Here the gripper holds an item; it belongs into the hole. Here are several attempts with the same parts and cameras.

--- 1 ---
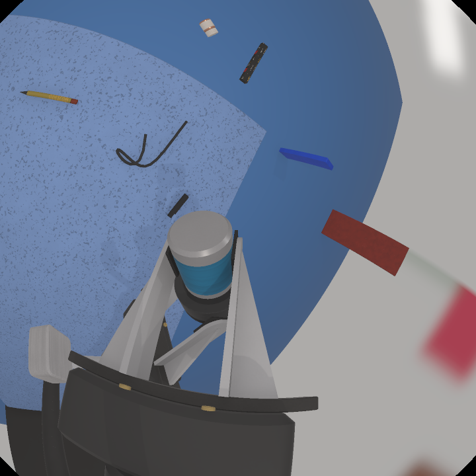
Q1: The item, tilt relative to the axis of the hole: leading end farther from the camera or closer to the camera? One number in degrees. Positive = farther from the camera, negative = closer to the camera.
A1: 0
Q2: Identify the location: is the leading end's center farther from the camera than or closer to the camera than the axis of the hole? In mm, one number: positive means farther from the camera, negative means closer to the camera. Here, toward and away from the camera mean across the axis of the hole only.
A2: 0
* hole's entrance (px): (209, 279)

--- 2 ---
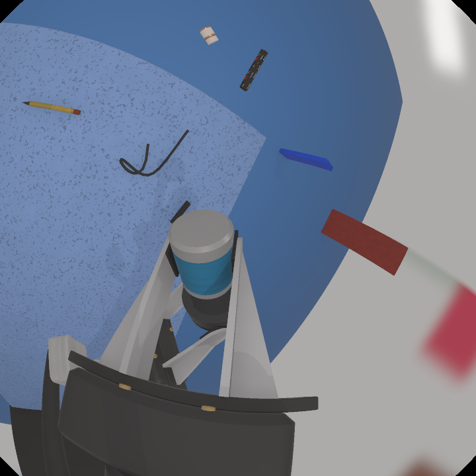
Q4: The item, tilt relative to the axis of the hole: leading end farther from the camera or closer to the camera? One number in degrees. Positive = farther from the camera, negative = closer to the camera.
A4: -3
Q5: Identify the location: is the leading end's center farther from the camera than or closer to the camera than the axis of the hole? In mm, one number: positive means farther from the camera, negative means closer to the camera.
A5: -2
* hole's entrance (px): (213, 292)

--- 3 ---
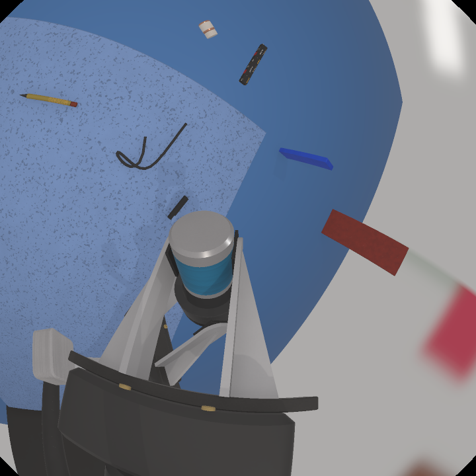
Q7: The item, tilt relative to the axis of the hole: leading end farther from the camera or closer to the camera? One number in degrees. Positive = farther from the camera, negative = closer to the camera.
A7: 1
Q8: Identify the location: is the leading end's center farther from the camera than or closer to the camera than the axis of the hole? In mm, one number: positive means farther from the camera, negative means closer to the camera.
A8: 1
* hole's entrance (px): (208, 283)

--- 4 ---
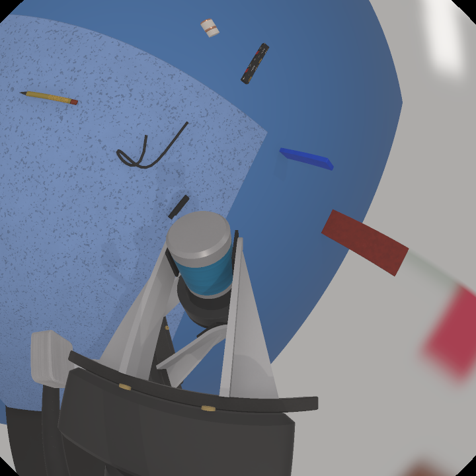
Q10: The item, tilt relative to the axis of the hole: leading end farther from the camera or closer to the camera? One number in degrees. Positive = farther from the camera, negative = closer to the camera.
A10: 0
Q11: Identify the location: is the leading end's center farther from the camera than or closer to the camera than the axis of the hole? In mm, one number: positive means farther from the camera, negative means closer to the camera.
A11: 4
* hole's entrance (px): (212, 284)

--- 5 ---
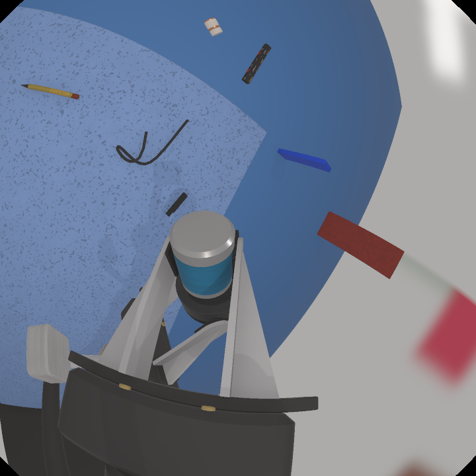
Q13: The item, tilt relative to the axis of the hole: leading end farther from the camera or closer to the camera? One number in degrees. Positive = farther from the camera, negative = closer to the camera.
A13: 1
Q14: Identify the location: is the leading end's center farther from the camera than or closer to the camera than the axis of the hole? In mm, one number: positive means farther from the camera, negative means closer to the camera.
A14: 1
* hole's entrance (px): (211, 280)

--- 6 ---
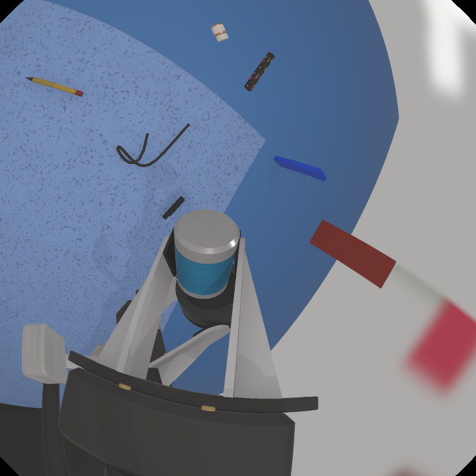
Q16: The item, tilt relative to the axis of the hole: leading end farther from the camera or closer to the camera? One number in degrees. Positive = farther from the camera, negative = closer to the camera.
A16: -1
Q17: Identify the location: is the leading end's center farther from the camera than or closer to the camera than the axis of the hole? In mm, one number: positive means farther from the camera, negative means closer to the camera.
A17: 1
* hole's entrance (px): (211, 285)

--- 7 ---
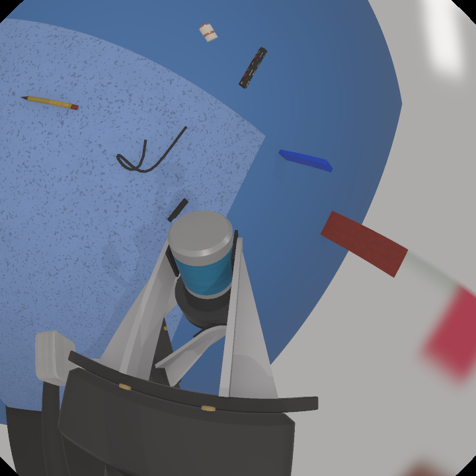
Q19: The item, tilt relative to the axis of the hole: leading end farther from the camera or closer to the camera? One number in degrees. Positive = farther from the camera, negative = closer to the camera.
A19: 0
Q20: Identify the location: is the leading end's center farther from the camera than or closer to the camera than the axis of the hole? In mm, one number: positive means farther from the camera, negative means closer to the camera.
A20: 0
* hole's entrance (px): (208, 287)
